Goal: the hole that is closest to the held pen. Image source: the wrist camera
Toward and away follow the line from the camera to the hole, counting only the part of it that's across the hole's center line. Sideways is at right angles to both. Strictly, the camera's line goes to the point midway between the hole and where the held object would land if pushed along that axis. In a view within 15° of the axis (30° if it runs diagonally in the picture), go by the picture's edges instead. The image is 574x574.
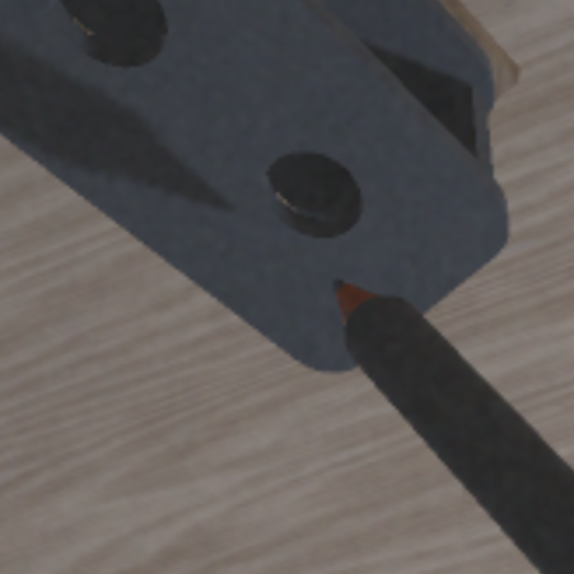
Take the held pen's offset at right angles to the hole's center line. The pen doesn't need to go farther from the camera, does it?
No, it doesn't.
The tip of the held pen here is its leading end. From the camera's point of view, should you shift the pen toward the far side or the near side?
The near side
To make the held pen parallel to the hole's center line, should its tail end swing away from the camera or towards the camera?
away
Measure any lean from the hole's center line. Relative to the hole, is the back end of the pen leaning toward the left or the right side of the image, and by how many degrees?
Toward the right side, 20.9 degrees
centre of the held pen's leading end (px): [336, 282]
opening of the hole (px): [314, 196]
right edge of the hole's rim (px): [362, 206]
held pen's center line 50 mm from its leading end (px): [510, 469]
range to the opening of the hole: 20.2 cm
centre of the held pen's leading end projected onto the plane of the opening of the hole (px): [338, 243]
